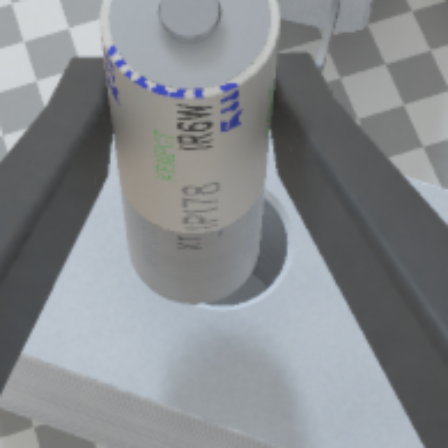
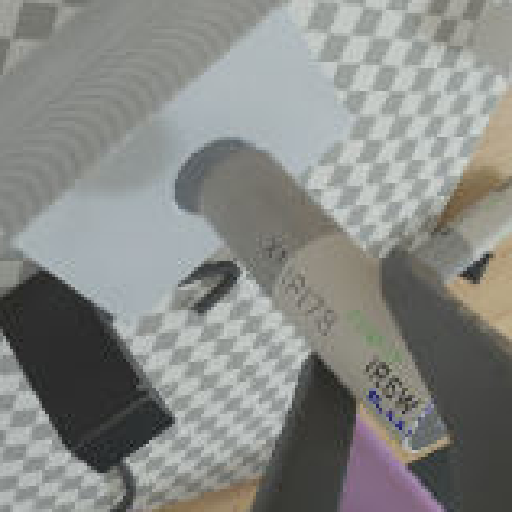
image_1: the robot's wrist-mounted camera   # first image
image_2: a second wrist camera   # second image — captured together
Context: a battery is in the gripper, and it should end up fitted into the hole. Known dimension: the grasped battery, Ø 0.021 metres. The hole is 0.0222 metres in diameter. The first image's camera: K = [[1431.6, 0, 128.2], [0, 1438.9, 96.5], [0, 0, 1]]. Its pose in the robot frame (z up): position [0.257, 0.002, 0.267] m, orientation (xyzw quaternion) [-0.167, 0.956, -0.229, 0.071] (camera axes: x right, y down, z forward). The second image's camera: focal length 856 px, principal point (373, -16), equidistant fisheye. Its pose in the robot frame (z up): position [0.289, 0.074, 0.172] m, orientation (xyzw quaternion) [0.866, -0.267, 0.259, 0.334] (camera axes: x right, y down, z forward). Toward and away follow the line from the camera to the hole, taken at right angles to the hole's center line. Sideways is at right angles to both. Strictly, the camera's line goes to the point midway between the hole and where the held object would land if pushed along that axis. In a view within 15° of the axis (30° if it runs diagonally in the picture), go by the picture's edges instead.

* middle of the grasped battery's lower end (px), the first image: (193, 242)
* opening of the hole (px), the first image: (221, 240)
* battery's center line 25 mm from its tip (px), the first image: (192, 177)
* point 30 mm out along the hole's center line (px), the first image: (221, 164)
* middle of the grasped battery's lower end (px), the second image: (237, 186)
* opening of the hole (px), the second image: (216, 179)
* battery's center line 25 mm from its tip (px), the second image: (302, 258)
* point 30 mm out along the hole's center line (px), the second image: (289, 262)
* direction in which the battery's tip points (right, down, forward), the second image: [-0.62, -0.45, 0.64]
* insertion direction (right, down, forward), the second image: [-0.63, -0.44, 0.64]
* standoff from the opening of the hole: 0.0098 m
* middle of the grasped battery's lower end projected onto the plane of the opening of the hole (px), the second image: (215, 160)
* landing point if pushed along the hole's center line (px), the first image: (194, 264)
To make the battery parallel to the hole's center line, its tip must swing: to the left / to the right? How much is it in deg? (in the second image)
1° left
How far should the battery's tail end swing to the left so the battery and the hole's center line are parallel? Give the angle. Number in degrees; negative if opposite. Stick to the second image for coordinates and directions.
-1
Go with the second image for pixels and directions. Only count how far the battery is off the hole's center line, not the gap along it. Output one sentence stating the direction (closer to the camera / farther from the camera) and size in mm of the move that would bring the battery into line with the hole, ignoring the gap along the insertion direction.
Move it 5.5 mm farther from the camera.
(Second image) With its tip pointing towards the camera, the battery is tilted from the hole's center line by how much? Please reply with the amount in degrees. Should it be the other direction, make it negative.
0
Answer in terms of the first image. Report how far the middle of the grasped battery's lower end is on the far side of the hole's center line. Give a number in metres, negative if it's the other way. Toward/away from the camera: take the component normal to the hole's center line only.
-0.0041
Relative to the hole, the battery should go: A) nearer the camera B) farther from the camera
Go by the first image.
B
